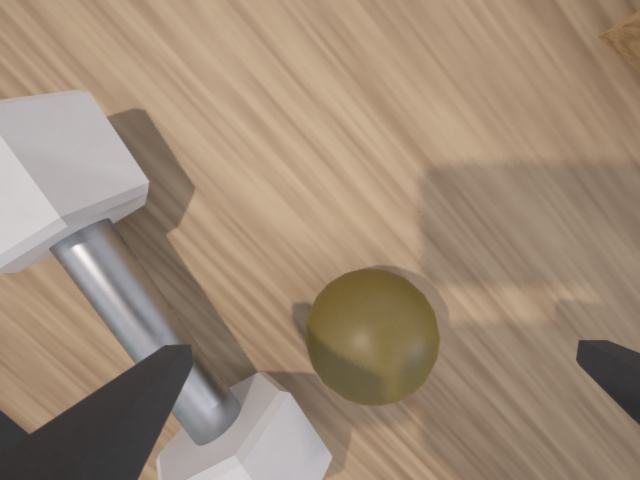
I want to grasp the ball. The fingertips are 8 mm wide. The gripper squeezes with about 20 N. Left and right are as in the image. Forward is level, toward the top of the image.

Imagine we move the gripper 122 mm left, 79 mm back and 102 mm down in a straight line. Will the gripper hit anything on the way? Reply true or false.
true
